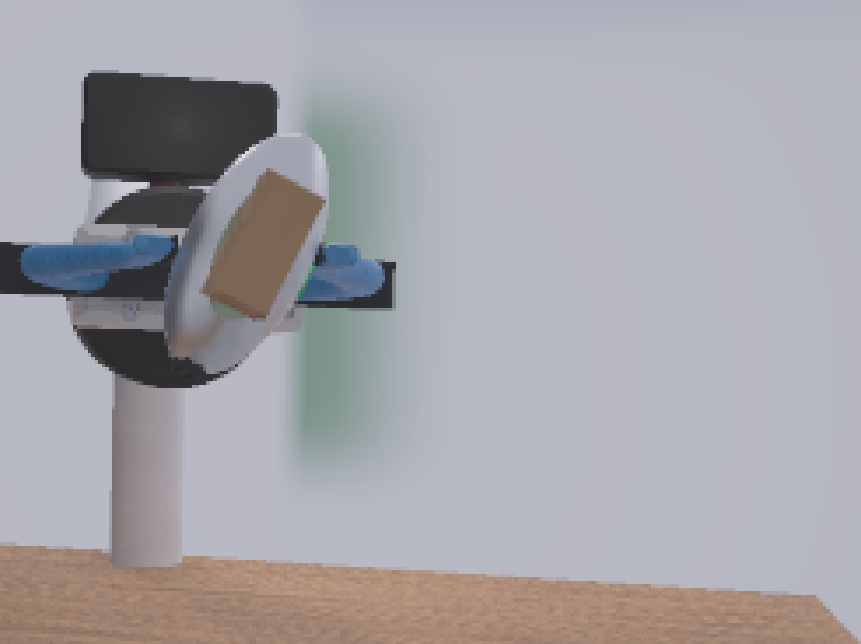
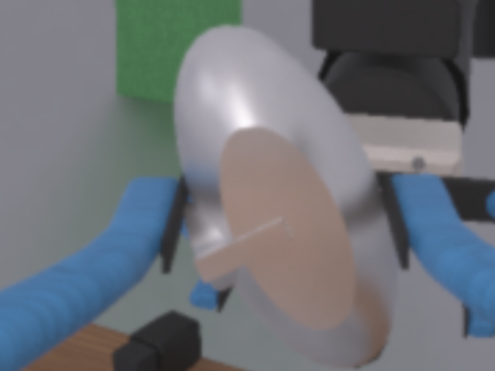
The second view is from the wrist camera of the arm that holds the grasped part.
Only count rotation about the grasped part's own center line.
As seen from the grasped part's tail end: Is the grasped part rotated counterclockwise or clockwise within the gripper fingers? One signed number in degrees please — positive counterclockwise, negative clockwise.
25
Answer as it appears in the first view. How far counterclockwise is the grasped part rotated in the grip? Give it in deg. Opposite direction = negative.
-25
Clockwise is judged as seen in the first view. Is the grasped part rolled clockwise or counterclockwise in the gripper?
Clockwise
